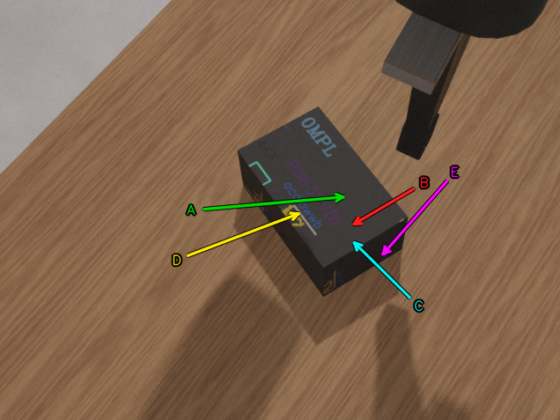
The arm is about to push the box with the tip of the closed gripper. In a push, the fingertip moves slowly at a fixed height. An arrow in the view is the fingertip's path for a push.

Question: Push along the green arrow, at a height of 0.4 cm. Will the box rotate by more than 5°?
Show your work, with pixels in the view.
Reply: The push goes from (203, 209) to (343, 197).
In the view, it goes mostly right.
The center of mass is at (320, 200). Projected to the push's height, it's at (320, 212).
The push's line passes above the center of mass.
Pushing right, above the center of mass, turns it clockwise.
Answer: Yes
